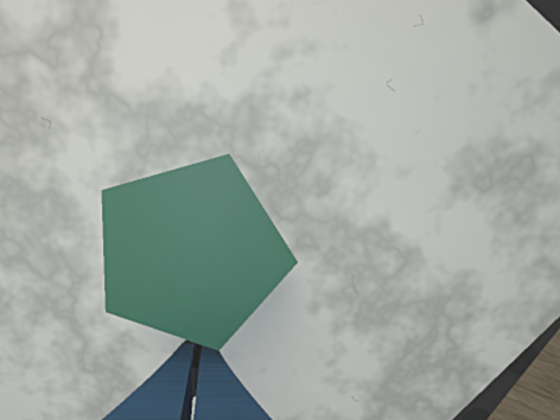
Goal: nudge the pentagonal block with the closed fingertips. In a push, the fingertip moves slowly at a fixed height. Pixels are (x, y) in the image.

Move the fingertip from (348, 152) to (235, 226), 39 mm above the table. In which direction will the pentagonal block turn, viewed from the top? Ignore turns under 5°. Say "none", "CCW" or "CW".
none
